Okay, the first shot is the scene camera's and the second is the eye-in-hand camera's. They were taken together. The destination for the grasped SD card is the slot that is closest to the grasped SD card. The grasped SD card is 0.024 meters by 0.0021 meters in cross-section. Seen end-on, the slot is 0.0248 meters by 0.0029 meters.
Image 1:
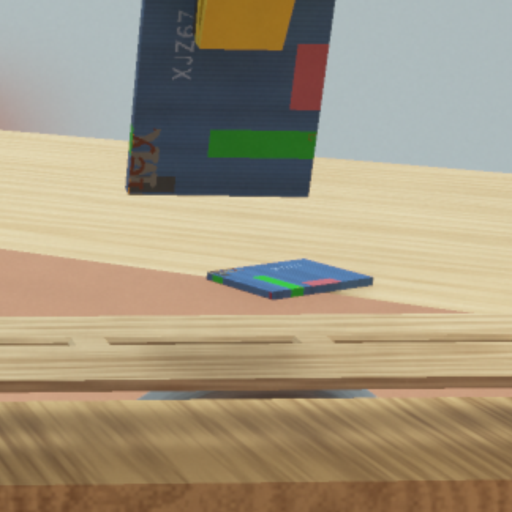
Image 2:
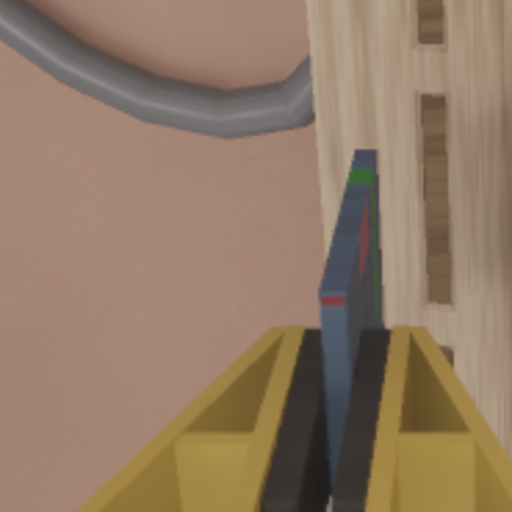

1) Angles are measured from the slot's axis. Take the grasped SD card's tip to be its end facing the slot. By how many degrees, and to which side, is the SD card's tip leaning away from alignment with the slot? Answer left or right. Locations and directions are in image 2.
14 degrees, left
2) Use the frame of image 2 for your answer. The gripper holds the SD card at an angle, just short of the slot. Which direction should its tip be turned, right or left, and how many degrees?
Right, 14 degrees
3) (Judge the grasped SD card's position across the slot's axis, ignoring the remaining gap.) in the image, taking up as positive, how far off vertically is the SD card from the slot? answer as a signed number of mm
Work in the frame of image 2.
+1.4 mm
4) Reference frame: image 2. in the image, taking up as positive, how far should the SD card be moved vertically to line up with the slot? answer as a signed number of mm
-1.4 mm
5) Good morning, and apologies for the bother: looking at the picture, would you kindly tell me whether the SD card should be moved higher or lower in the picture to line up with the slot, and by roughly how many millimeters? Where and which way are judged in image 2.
Lower, by 1.4 mm
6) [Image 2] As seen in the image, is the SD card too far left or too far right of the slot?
Too far left
